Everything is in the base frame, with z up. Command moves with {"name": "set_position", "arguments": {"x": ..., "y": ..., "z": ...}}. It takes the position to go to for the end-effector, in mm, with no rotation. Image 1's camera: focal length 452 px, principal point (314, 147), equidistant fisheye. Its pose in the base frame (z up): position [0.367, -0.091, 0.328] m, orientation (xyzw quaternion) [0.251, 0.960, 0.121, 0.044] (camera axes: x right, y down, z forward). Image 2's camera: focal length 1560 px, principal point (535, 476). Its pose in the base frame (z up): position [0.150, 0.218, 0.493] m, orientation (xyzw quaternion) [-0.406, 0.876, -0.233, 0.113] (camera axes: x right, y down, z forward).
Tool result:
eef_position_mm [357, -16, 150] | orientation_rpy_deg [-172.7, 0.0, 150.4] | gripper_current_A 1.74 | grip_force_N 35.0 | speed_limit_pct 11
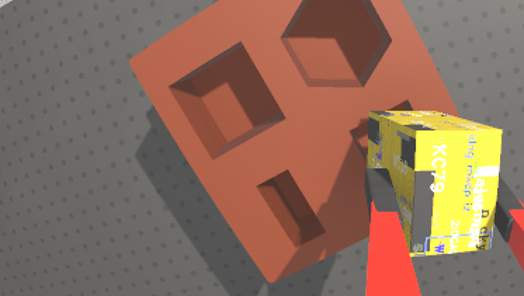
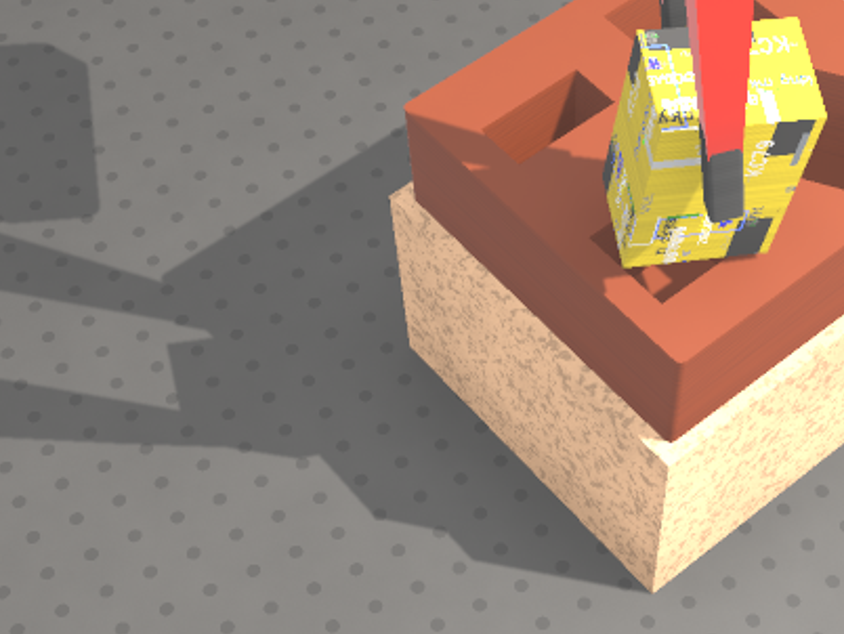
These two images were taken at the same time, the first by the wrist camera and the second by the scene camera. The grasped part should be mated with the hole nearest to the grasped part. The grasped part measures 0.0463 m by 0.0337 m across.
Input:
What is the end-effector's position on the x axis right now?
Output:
357 mm

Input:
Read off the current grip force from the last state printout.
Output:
35.0 N
